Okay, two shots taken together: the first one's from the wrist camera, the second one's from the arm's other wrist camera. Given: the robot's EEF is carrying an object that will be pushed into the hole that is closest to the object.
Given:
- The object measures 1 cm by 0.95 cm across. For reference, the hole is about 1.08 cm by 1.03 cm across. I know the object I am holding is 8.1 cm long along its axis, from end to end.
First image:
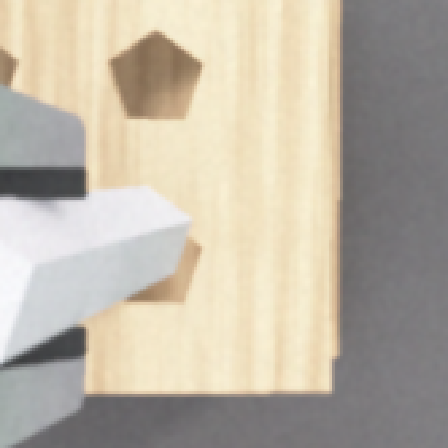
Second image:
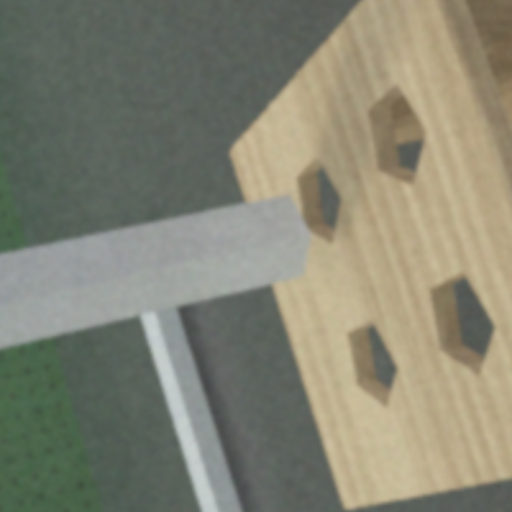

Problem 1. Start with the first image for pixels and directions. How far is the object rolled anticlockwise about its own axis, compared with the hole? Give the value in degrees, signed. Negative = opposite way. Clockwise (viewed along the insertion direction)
0

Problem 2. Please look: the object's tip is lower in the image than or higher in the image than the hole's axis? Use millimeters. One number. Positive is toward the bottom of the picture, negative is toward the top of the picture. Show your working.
Tip at (146, 233), hole at (154, 262)
Gap along the axis ≈ 5.1 mm
Pushed straight in, it lands at (153, 232)
Its miss has a component of 30.6 px toward the top of the picture
Scale that way ≈ 8.81 px/mm
Offset = 30.6 / 8.81 = 3.5 mm
Answer: -3.5
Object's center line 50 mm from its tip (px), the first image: (54, 260)
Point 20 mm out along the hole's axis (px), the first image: (126, 274)
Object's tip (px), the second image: (290, 235)
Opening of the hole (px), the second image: (318, 201)
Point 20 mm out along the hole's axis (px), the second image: (168, 233)
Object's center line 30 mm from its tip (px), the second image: (54, 288)
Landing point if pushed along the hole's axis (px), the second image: (327, 227)

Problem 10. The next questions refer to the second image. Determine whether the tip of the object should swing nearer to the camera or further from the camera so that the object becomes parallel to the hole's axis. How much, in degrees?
0°
